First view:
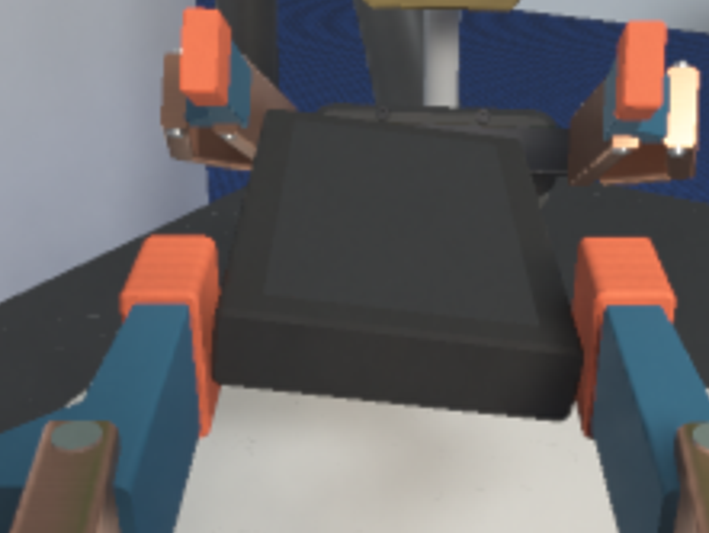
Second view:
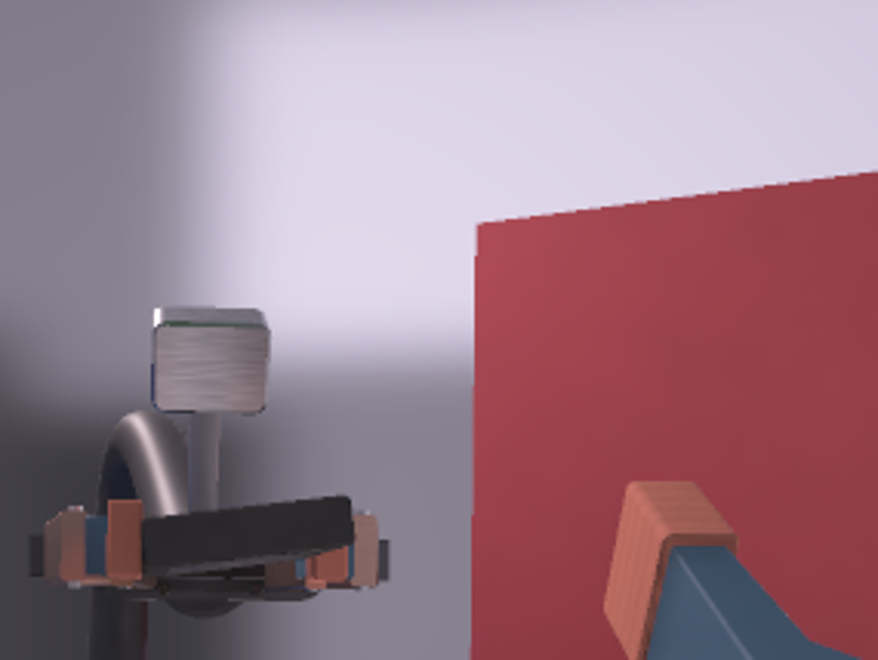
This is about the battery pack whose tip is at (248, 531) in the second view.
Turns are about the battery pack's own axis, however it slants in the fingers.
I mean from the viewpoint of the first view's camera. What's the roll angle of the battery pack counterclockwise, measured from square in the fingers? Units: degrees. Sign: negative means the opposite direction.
-8

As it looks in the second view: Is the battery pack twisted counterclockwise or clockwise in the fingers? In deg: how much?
8° counterclockwise

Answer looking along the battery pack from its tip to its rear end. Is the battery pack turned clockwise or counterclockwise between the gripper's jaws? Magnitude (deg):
8° counterclockwise

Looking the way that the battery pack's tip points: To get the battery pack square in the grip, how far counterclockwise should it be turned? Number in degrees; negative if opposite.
8
